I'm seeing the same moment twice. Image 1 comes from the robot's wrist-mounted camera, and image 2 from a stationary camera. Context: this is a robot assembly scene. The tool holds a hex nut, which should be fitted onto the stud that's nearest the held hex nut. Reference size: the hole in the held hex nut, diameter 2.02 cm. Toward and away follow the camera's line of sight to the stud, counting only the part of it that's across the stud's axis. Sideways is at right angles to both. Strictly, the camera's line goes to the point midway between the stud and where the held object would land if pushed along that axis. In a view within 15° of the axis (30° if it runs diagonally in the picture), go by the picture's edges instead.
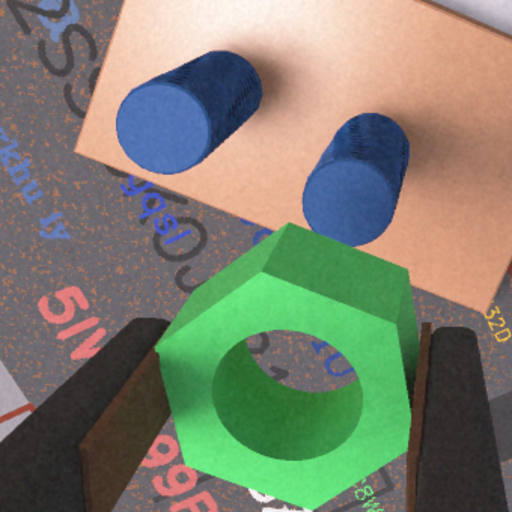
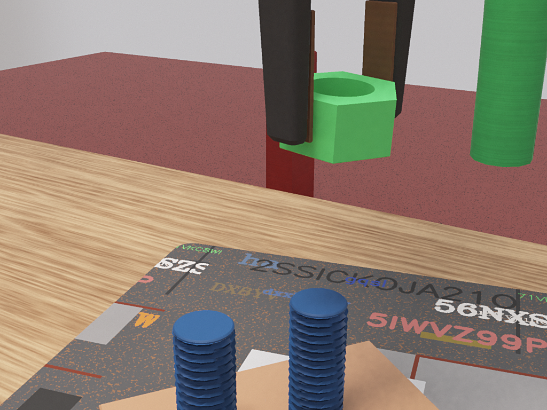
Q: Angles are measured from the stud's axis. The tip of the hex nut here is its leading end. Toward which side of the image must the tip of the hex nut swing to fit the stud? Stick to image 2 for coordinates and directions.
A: Right
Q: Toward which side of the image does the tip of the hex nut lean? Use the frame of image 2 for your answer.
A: Left
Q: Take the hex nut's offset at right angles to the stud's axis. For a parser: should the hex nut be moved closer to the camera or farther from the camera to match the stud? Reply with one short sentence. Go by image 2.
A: It should be moved farther from the camera.
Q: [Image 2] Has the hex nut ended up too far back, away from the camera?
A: No
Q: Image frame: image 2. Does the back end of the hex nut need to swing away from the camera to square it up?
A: Yes
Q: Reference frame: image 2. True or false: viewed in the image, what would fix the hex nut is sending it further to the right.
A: False
